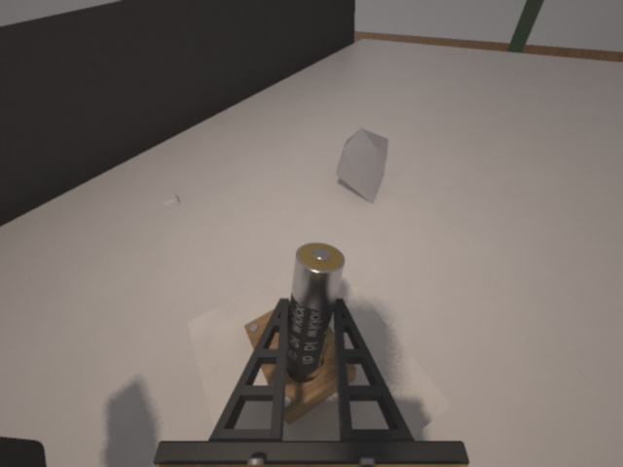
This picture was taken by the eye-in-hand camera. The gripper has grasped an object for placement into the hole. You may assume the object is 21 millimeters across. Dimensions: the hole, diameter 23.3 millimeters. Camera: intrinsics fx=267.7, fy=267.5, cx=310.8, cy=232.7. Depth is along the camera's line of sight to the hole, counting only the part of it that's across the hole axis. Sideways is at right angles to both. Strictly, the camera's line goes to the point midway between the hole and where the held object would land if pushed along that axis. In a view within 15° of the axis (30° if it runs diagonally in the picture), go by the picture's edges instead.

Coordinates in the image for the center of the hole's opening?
(303, 360)
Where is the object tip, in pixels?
(302, 356)
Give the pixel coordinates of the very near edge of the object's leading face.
(310, 374)
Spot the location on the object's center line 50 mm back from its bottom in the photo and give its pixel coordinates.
(314, 290)
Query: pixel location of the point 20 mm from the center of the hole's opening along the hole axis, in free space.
(299, 349)
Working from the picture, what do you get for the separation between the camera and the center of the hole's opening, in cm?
17.4 cm
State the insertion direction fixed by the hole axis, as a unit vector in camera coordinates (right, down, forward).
[0.09, 0.66, 0.74]
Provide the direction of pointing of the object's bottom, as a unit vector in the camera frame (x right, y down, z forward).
[-0.13, 0.85, 0.52]
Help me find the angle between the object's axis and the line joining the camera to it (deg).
34°
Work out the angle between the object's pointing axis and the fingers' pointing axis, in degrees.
107°
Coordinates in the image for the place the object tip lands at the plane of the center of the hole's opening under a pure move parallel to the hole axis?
(304, 362)
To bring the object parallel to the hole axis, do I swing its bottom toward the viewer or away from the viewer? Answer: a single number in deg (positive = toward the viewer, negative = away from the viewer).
-11
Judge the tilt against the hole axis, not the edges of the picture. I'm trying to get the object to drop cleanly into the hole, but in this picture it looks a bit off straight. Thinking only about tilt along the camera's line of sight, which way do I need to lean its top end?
Toward the camera
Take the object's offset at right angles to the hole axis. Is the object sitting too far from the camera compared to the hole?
No
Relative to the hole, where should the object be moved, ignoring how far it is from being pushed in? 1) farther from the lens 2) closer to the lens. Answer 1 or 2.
1
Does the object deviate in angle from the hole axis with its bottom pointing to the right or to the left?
left
